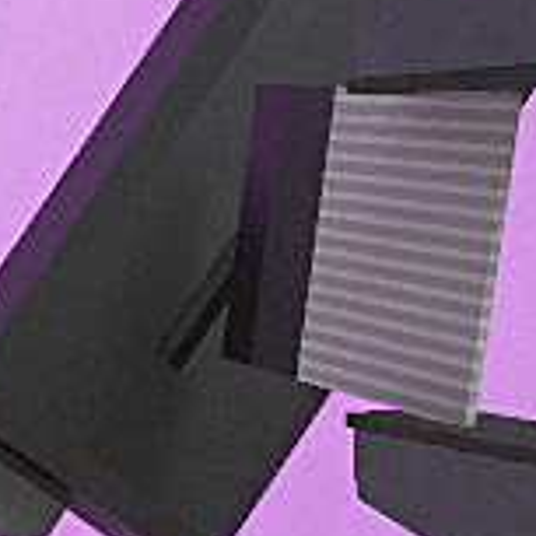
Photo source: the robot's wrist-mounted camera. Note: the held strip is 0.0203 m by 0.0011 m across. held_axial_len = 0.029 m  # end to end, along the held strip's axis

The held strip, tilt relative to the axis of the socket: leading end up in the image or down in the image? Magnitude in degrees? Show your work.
Leading end at (245, 222)
20 mm back along its center line: (407, 249)
If it were straight, that would be at (373, 200)
The difference has a component of 52.9 px down in the image
At about 15.62 px/mm, that's 52.9 / 15.62 = 3.4 mm
Its tail end leans asin(3.4 / 20) = 10° that way, so its leading end points up in the image
Final answer: 10° up

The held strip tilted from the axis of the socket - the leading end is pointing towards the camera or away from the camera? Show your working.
Leading end at (245, 222)
20 mm back along its center line: (407, 249)
If it were straight, that would be at (373, 200)
The difference has a component of 28.4 px away from the camera
At about 15.22 px/mm, that's 28.4 / 15.22 = 1.9 mm
Its tail end leans asin(1.9 / 20) = 5° that way, so its leading end points towards the camera
Final answer: Towards

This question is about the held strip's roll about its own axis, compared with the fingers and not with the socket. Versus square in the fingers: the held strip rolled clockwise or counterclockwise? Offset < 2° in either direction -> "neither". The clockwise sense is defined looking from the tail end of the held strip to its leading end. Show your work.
Across its leading end, its midline runs from (227, 357) to (263, 84)
Square in the fingers, that would run from (240, 357) to (250, 83)
So it's rolled about 6° clockwise
Final answer: Clockwise

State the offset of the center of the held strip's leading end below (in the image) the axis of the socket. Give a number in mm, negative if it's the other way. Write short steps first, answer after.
Leading end at (245, 222), socket at (246, 249)
Gap along the axis ≈ 5.8 mm
Pushed straight in, it lands at (214, 227)
Its miss has a component of 26.7 px up in the image
Scale that way ≈ 13.01 px/mm
Offset = 26.7 / 13.01 = 2.1 mm
Final answer: -2.1

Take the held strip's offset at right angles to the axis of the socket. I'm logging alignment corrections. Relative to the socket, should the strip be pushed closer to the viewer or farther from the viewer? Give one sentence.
It should be pushed farther from the viewer.

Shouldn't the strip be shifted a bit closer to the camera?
No

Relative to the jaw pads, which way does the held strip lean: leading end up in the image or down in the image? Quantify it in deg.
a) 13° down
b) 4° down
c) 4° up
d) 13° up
c

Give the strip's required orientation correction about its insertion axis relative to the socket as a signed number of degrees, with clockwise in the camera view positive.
31°

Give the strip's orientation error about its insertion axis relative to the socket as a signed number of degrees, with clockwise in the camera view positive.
-31°

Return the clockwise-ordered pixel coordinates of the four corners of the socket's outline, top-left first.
(311, 126), (335, 143), (181, 372), (157, 355)

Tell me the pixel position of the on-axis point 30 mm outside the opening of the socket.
(446, 222)

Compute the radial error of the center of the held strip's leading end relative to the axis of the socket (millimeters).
3.0
